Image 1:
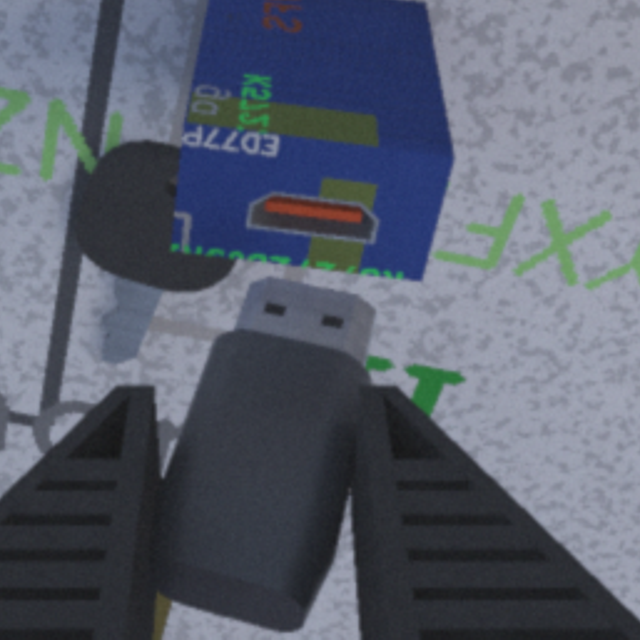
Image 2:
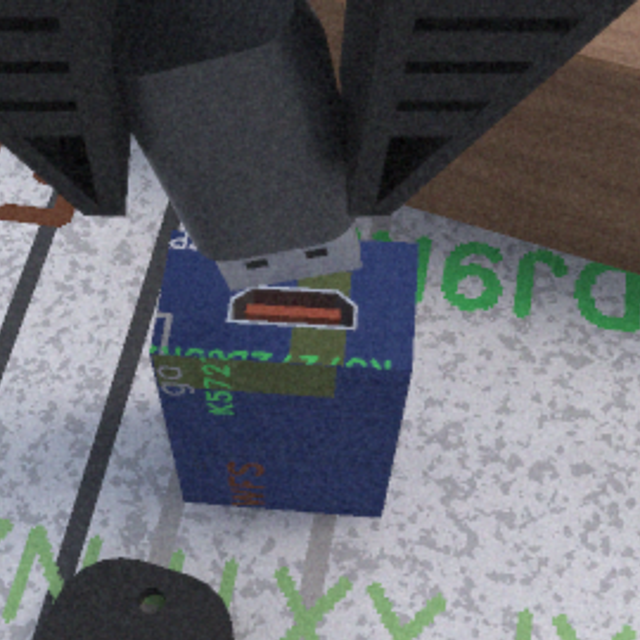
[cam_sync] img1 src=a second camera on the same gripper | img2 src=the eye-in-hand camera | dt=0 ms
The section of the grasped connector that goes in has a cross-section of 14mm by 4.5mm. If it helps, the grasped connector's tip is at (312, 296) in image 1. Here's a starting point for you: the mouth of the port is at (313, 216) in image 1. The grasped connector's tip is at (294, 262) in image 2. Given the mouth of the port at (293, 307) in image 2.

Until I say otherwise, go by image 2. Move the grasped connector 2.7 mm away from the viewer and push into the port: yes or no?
No. Tilt the grasped connector's rear end 12° to the right and 10° away from the viewer, pivoting on its leading end. Turn it 7° clockwise, as seen from its rear end. Then make that move, and push it straight in.
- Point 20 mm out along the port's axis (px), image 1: (312, 344)
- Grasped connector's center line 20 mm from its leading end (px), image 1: (263, 462)
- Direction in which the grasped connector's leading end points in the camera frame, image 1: [0.27, -0.62, 0.74]
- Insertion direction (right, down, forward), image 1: [0.05, -0.51, 0.86]
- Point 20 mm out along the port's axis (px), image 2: (293, 171)
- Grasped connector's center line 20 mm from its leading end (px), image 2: (245, 133)
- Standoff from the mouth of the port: 10.4 mm
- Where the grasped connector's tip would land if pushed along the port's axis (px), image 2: (294, 325)
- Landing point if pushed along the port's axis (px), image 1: (313, 234)
